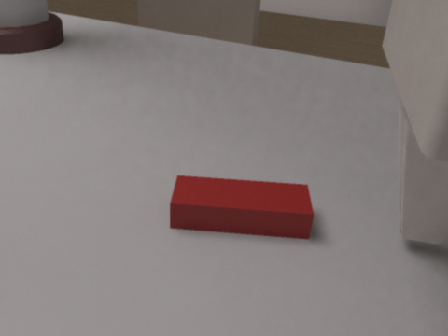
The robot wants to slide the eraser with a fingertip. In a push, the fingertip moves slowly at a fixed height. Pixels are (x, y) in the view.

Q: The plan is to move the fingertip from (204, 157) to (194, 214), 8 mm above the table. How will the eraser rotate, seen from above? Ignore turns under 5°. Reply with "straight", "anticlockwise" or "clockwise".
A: anticlockwise

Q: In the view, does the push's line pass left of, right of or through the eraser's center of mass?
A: Left of it

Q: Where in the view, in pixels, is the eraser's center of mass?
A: (240, 205)

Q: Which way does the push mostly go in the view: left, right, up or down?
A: down
